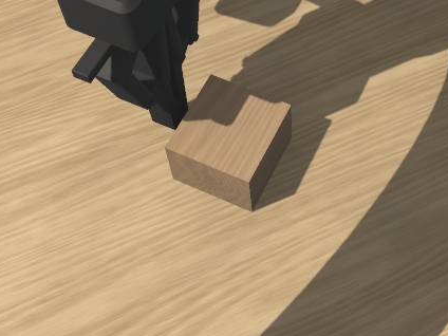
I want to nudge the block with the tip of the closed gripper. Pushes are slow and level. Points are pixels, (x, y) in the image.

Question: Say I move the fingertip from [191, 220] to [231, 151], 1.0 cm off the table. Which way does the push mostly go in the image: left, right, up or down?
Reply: up

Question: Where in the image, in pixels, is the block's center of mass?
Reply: [231, 142]

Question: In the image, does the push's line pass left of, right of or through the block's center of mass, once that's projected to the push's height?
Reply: Through it

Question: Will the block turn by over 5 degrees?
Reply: No
